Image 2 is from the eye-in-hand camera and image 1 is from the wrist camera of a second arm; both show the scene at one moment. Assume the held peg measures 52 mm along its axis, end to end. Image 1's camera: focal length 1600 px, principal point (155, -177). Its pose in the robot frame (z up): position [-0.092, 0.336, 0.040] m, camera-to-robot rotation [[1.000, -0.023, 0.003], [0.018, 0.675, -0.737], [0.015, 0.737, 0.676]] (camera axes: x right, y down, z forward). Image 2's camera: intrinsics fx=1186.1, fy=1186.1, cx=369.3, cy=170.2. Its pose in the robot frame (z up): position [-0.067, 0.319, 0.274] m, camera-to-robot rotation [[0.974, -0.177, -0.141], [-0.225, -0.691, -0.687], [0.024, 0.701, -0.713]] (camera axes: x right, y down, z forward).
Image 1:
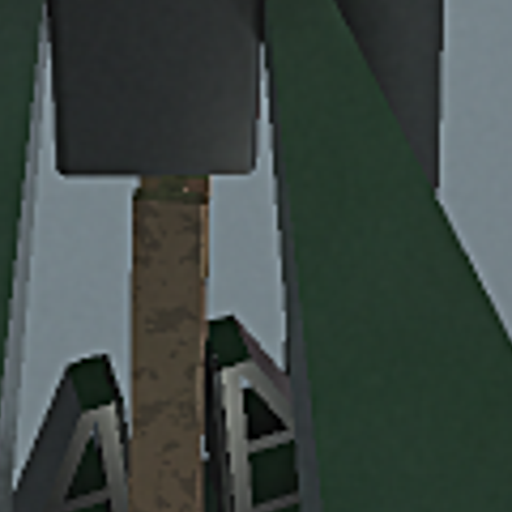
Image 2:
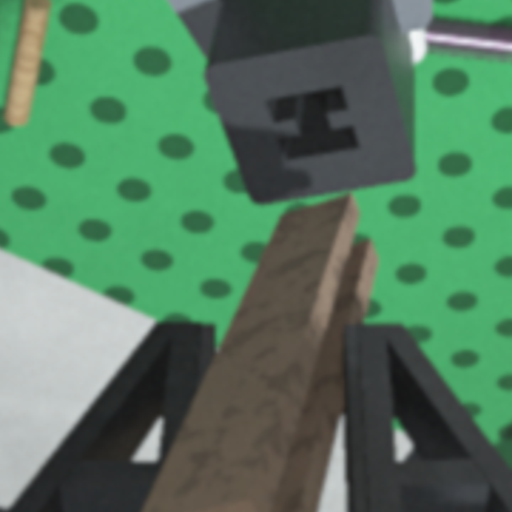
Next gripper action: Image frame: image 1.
Tilt the held peg's rear end 18° away from the viewer, pivoting on its tip. Roll it 9° clockwise, as seen from its rear end. Move the held peg 1.9 mm to the left and 3.3 mm toward the viewer. Then slide it straight in.
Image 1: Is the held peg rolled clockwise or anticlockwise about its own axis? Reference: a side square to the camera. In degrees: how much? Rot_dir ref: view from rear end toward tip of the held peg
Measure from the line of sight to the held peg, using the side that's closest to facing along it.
anticlockwise, 7°
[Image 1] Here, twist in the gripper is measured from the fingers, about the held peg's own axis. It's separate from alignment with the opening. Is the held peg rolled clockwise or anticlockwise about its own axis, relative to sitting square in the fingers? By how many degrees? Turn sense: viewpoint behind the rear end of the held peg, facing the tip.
anticlockwise, 23°
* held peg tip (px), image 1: (172, 184)
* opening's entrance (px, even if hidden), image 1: (154, 103)
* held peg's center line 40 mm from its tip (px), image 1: (166, 480)
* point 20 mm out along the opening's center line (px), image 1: (154, 230)
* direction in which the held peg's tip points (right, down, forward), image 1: [0.01, -0.95, -0.30]
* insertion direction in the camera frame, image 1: [0.00, -0.82, -0.58]
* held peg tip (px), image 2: (329, 237)
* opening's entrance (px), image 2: (312, 125)
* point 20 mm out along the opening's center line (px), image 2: (300, 242)
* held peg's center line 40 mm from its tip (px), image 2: (252, 458)
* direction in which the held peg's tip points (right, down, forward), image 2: [0.11, -0.35, 0.93]
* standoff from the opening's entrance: 16.0 mm
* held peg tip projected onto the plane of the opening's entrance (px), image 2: (336, 145)
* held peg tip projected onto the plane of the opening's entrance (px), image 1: (173, 80)
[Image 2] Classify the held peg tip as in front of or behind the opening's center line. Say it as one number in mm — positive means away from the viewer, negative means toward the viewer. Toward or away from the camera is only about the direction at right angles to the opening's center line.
2.4
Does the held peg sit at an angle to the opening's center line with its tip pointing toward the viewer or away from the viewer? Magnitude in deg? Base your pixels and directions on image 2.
away, 17°
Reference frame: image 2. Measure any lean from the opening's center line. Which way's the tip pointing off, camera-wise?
Away from the camera.
